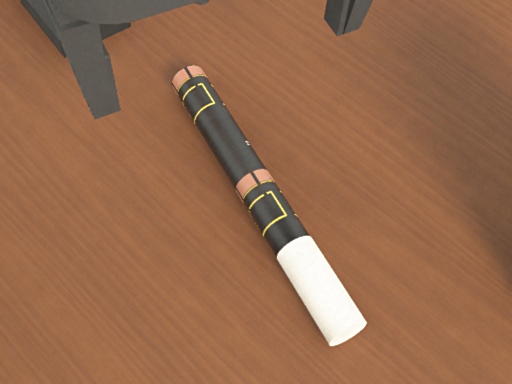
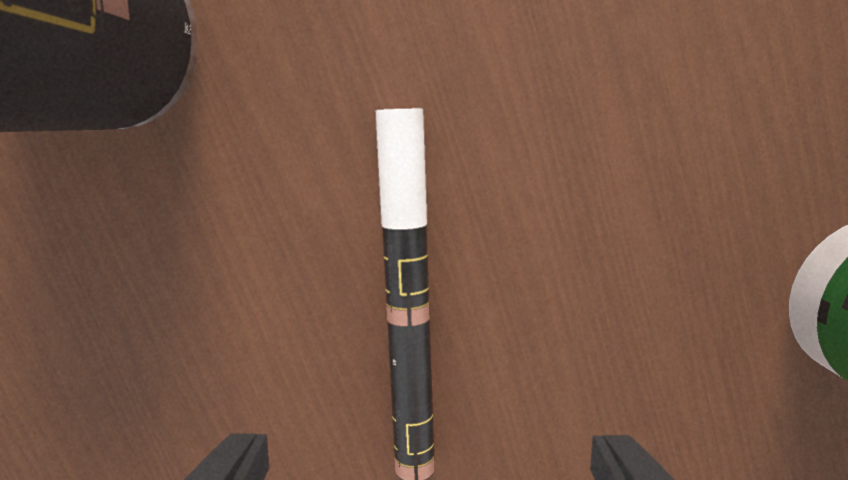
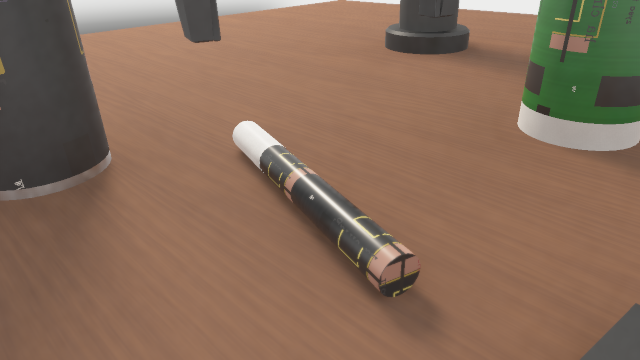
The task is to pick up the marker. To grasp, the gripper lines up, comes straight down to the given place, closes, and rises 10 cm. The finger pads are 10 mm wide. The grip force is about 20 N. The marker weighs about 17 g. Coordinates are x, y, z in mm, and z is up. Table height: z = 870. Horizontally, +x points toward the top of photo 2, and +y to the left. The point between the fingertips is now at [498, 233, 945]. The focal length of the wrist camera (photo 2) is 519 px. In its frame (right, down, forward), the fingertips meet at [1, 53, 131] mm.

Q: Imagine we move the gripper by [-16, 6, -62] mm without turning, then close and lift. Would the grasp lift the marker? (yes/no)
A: no

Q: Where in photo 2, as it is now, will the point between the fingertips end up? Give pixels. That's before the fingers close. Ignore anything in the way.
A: [414, 385]
